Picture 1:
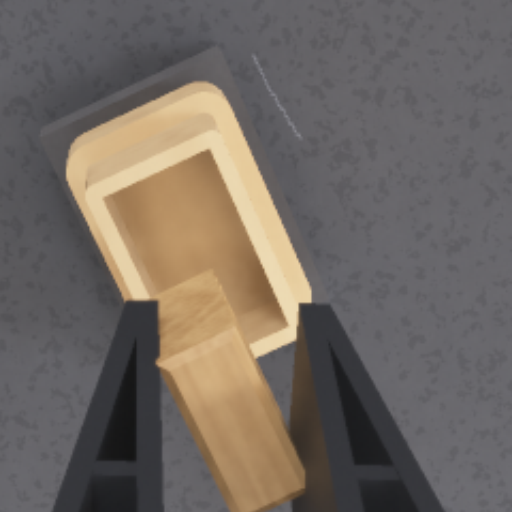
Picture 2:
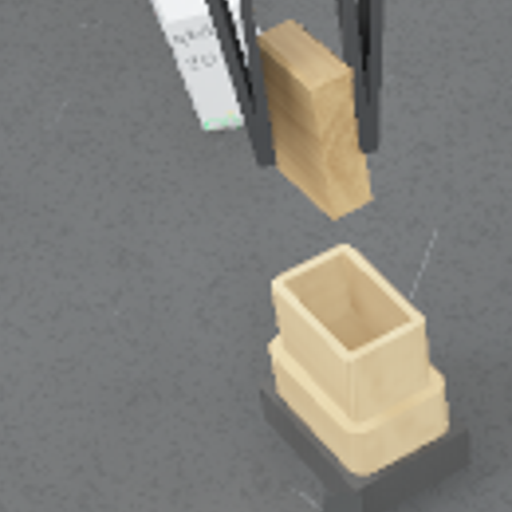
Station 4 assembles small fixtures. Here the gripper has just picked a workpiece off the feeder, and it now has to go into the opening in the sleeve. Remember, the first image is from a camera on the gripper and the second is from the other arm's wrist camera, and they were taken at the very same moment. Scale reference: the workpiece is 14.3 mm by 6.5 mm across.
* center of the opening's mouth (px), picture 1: (197, 263)
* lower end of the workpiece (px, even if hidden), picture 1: (212, 355)
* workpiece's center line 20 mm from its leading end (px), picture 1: (233, 419)
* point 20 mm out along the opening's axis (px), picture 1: (209, 313)
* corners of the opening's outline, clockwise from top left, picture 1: (102, 197), (209, 147), (289, 326), (185, 373)
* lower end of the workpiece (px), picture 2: (325, 188)
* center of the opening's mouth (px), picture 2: (346, 301)
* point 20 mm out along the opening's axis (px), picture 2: (331, 192)
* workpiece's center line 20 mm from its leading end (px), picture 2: (304, 68)
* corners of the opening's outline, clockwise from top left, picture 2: (281, 283), (343, 251), (413, 319), (350, 353)
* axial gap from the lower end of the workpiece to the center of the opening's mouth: 17.3 mm
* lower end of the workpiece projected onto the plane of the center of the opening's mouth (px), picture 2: (339, 281)
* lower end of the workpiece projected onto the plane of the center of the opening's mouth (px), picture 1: (202, 308)
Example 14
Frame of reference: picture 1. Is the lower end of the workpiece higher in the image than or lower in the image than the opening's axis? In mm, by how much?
lower, 4.4 mm
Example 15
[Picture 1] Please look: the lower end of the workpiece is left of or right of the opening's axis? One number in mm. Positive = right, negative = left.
0.4
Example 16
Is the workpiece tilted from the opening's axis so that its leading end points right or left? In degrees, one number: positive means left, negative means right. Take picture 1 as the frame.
1
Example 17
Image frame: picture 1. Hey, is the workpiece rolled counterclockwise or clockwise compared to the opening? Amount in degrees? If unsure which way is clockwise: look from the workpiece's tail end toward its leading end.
counterclockwise, 1°
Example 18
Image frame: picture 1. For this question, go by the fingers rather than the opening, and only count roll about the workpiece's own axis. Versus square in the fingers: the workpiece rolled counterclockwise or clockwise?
counterclockwise
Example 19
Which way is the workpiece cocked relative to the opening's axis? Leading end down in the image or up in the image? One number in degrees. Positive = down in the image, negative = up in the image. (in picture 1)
1
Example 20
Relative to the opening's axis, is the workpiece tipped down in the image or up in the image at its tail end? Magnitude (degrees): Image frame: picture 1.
up, 1°
